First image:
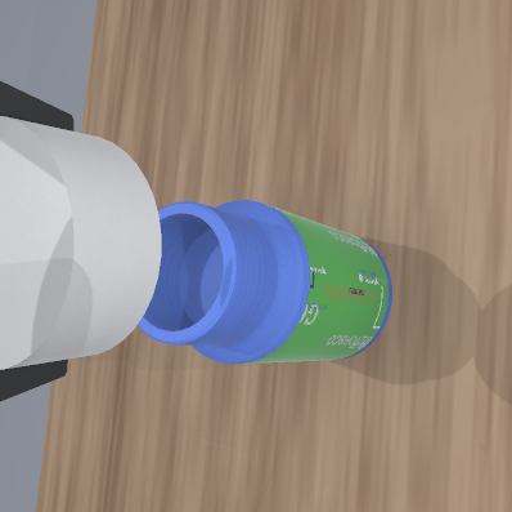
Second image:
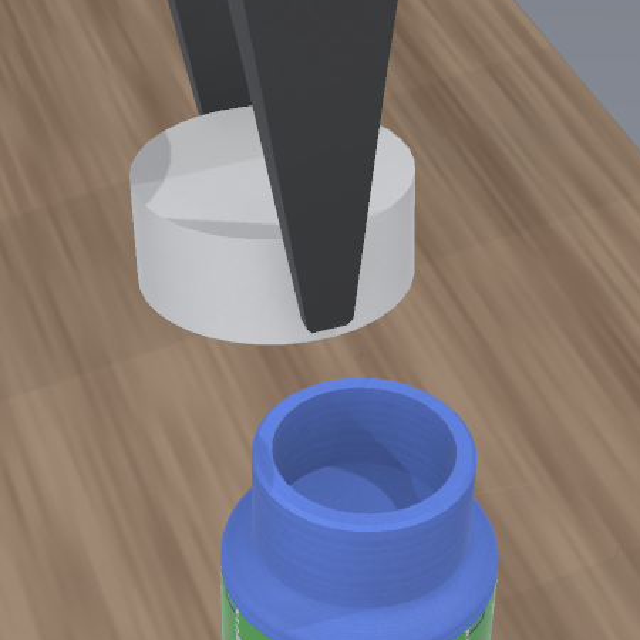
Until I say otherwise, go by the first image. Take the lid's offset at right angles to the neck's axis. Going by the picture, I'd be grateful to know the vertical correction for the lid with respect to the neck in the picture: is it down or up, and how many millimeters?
Down, 2 mm
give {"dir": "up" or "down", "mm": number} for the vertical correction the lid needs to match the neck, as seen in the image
{"dir": "down", "mm": 2}
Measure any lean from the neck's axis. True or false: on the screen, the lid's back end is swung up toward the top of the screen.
False
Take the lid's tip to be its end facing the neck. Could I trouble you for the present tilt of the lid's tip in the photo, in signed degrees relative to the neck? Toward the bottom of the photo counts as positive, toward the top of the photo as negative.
-7°
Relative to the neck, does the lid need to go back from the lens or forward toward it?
Back from the lens, 17 mm.
